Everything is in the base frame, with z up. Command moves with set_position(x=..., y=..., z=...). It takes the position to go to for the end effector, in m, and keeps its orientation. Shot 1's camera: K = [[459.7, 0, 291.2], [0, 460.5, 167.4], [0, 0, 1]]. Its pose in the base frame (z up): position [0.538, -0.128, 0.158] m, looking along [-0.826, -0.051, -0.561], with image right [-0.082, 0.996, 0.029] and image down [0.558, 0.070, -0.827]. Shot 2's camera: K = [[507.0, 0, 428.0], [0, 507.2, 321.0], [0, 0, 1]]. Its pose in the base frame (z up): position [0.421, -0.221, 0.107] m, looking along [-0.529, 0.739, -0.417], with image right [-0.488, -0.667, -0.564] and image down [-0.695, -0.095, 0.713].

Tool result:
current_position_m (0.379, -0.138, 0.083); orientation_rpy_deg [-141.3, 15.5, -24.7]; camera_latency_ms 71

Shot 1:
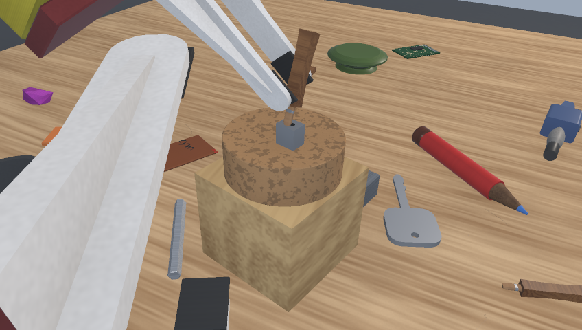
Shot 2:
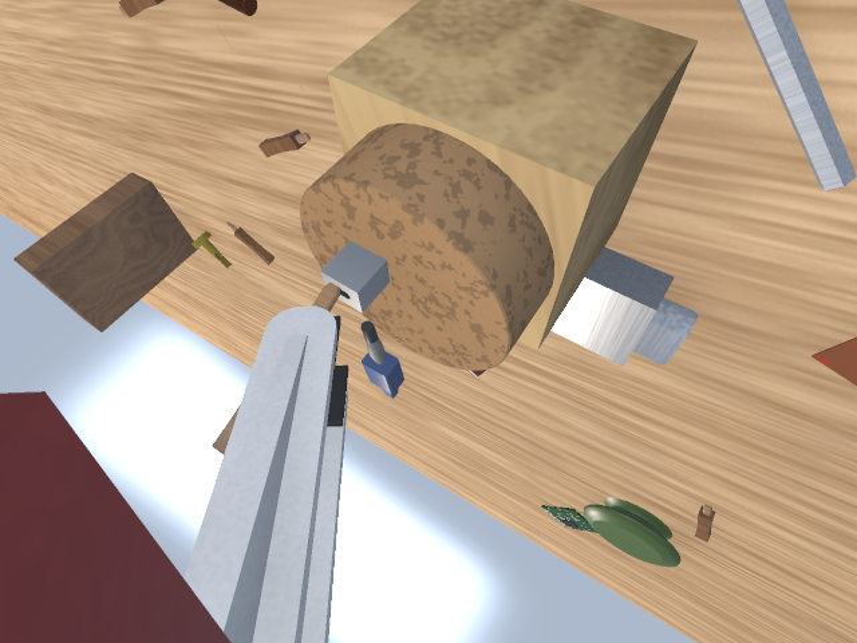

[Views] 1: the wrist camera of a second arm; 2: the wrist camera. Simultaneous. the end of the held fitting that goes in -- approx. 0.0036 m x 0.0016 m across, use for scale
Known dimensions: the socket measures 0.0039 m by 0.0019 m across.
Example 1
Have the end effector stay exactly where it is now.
set_position(x=0.379, y=-0.138, z=0.083)
